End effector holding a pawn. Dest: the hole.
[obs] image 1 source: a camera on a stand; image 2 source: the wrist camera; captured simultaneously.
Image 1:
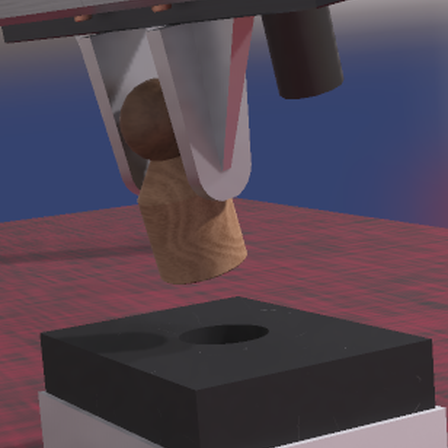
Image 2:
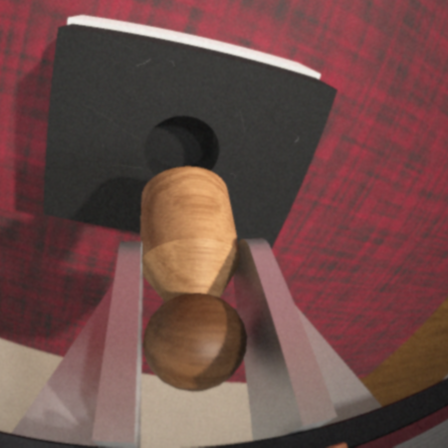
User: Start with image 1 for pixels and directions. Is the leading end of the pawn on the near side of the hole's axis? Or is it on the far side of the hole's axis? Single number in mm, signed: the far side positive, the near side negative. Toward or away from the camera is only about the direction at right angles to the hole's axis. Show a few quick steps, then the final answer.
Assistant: Image 1: leading end at (203, 266), hole at (223, 334)
Image 2: leading end at (184, 197), hole at (181, 151)
Let g be the gap along the axis, d the offset away from image 1's camera, and s the offset to the right in image 1
s ≈ -4.1 mm
In image 1 it looks 19.7 mm out along the axis: 0.98 g + 0.21 d = 19.7
In image 2 it looks 13.5 mm out along the axis: 0.43 g - 0.71 d - 0.56 s = 13.5
Solving: g = 20.8 mm, d = -3.2 mm
So: -3.2
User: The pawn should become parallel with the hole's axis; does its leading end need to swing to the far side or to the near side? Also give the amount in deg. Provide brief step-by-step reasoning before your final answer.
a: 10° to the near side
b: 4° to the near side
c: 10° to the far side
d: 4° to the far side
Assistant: If it were straight, the pawn would be seen about 81° from end-on
It's seen about 71° from end-on
Its rear end leans 81 - 71 = 10° to the near side, so its leading end points to the far side
So: a
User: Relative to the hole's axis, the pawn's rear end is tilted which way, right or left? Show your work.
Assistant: Leading end at (203, 266)
50 mm back along its center line: (155, 99)
If it were straight, that would be at (189, 89)
The difference has a component of 34.6 px left
At about 3.63 px/mm, that's 34.6 / 3.63 = 9.5 mm
Its rear end leans asin(9.5 / 50) = 11° that way, so its leading end points right
So: Left
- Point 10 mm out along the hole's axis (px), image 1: (221, 300)
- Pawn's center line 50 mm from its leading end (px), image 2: (196, 366)
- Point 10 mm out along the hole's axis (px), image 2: (184, 165)
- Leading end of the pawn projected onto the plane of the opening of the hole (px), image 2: (180, 165)
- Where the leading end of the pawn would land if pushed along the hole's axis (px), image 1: (209, 337)
